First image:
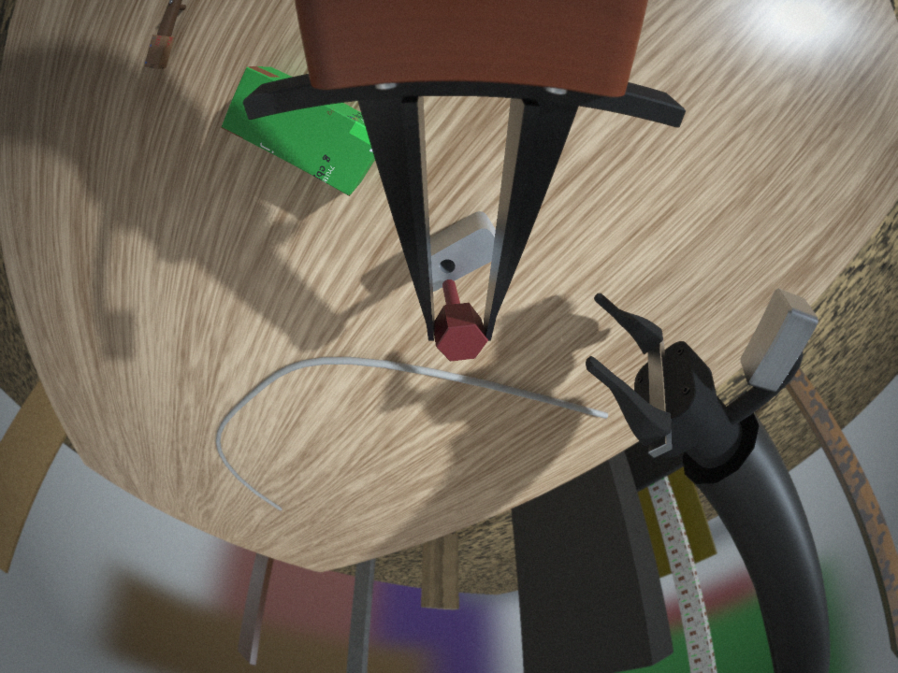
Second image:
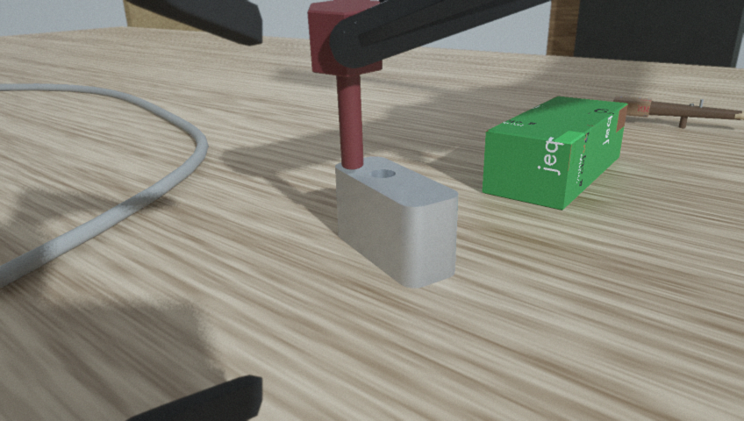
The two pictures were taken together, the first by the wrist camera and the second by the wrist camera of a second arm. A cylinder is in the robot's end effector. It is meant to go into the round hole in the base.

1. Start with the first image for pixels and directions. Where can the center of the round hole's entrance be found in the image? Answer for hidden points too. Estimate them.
(447, 266)

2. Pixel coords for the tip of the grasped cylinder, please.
(448, 284)

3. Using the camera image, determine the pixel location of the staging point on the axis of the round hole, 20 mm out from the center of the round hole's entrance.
(447, 286)

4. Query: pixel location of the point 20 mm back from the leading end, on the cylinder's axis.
(453, 306)

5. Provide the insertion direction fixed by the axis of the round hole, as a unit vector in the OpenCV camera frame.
[0.00, -0.64, 0.76]

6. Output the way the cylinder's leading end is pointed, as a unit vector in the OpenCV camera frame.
[-0.12, -0.64, 0.75]

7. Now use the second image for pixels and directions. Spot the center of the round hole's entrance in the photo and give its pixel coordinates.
(382, 173)

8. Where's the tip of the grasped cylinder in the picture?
(352, 165)

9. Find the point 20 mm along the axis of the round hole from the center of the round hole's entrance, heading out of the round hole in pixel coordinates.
(381, 111)

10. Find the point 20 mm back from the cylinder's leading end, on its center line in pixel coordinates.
(349, 104)

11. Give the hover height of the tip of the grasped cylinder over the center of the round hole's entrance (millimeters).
3.2

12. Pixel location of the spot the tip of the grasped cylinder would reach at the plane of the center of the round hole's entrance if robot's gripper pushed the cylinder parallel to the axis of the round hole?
(353, 174)

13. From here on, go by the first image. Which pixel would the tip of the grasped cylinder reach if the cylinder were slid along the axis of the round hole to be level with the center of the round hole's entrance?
(448, 281)

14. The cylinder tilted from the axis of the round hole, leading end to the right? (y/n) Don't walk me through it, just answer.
no

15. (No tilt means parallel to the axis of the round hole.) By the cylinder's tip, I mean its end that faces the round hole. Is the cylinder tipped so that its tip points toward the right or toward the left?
Its tip points toward the left.

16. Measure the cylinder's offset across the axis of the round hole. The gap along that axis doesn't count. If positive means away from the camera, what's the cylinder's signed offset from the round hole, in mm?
+9.4 mm

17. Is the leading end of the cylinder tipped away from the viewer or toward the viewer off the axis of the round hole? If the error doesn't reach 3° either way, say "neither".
neither

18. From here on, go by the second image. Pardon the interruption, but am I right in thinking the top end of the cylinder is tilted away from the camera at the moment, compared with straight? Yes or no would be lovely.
No

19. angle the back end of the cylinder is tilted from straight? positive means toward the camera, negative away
+7°
